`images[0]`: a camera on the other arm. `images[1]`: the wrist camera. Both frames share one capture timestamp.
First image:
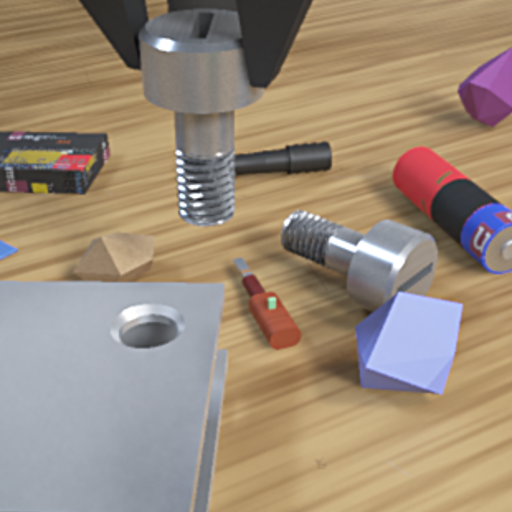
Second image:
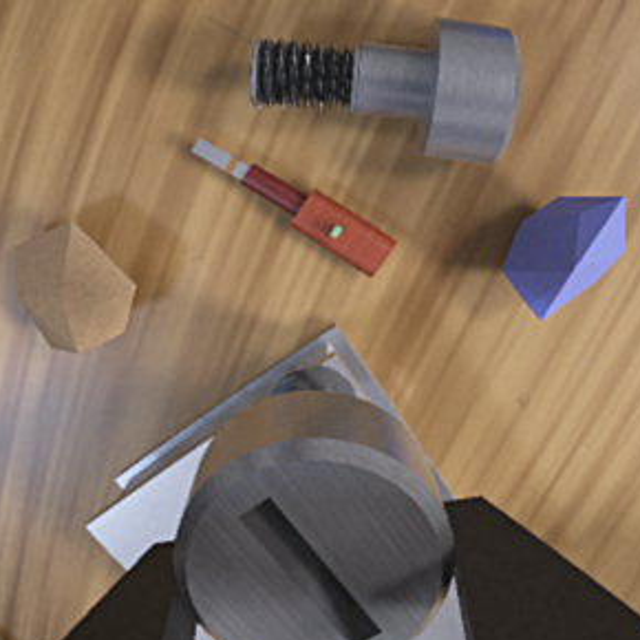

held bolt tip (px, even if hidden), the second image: (313, 406)
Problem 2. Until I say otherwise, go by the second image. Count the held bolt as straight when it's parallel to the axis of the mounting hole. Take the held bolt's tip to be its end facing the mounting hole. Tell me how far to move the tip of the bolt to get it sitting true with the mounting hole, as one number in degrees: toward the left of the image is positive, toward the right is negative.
-2°
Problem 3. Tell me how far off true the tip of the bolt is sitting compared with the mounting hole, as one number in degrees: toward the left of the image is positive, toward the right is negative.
2°
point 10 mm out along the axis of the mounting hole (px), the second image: (315, 505)
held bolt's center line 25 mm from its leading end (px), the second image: (313, 470)
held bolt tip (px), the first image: (206, 213)
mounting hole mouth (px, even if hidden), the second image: (317, 483)
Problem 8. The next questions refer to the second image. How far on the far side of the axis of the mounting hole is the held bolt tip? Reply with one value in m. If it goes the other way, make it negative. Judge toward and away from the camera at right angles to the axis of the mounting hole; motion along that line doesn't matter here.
-0.0264
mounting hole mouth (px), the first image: (147, 325)
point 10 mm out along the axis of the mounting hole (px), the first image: (144, 295)
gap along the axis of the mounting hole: 0.0231 m
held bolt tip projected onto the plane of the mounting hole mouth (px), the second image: (318, 366)
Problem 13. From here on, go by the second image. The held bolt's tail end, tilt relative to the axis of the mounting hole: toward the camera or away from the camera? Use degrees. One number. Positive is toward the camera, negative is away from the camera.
0
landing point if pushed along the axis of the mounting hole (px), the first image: (211, 283)
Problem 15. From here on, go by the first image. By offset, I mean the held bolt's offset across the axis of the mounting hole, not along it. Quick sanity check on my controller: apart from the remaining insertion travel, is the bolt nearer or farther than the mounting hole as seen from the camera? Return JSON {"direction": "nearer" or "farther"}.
{"direction": "farther"}
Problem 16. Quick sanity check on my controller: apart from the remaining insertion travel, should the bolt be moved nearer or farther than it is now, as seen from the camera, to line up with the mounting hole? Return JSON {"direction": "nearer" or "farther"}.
{"direction": "nearer"}
